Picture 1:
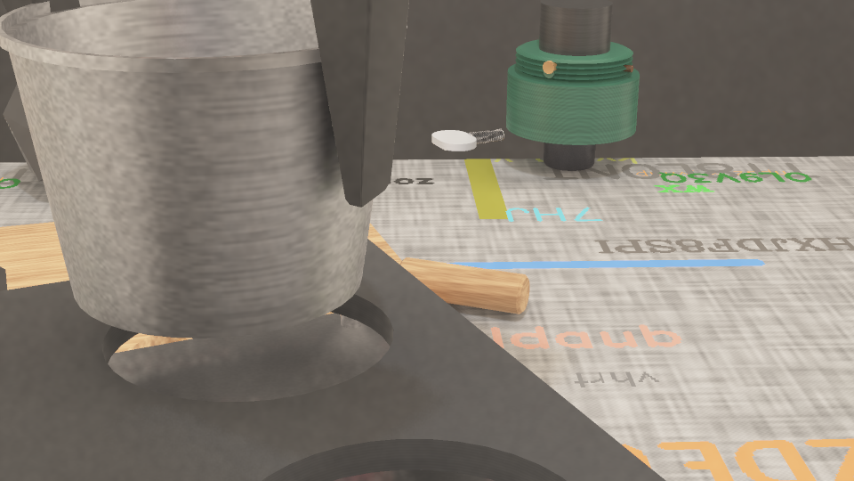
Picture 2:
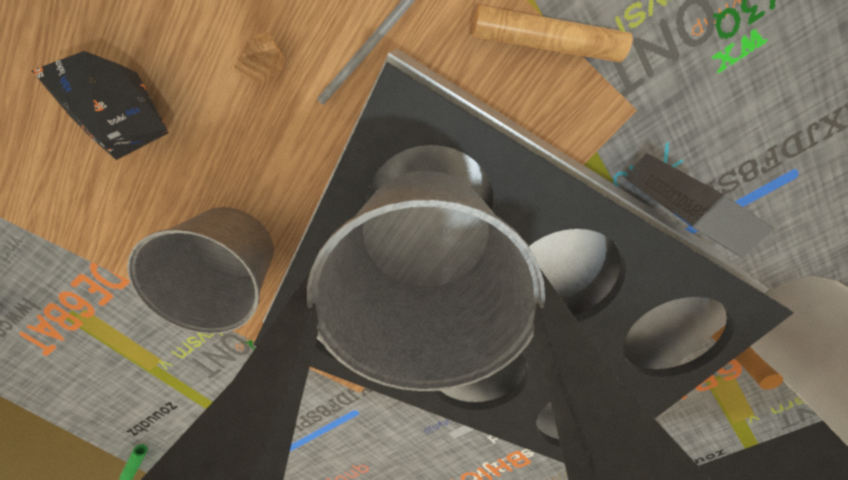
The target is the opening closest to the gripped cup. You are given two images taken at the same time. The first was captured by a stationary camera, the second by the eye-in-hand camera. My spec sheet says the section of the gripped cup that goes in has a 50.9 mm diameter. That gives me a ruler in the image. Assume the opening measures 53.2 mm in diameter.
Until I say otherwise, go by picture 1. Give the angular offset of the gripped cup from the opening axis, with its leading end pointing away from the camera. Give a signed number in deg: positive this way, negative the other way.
0
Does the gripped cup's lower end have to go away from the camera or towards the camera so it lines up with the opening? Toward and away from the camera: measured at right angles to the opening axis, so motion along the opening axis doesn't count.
away
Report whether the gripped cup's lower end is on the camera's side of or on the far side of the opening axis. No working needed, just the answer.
camera's side
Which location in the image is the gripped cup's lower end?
(220, 278)
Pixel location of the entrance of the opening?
(250, 334)
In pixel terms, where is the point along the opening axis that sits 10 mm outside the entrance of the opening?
(247, 284)
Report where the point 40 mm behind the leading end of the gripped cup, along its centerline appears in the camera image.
(207, 57)
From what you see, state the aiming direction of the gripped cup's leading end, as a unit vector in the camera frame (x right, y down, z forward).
[-0.01, 0.94, 0.35]
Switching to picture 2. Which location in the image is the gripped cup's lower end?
(425, 233)
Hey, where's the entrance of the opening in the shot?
(430, 209)
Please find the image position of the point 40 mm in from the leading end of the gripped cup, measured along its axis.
(425, 294)
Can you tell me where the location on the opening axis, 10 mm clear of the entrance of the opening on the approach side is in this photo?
(430, 219)
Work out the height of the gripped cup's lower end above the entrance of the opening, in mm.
12.3 mm
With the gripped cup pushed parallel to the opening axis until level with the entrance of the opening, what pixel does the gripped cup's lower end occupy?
(425, 220)
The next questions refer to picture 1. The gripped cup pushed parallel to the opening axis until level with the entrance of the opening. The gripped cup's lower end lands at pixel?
(223, 340)
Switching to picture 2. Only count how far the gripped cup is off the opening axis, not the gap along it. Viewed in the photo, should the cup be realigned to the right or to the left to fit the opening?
Right
